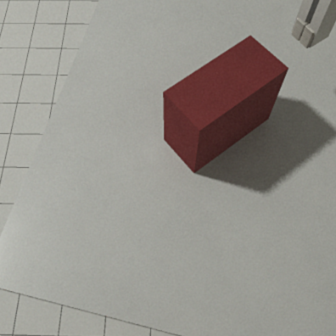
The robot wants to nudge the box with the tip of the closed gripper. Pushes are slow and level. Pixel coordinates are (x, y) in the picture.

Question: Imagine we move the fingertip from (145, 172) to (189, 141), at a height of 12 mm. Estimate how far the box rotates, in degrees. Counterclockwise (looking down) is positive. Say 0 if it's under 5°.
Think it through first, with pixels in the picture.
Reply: In the picture, it goes mostly right.
The center of mass is at (221, 106). Projected to the push's height, it's at (218, 120).
The push's line passes through the center of mass.
Pushing right, through the center of mass, slides it with almost no turn.
Answer: 0
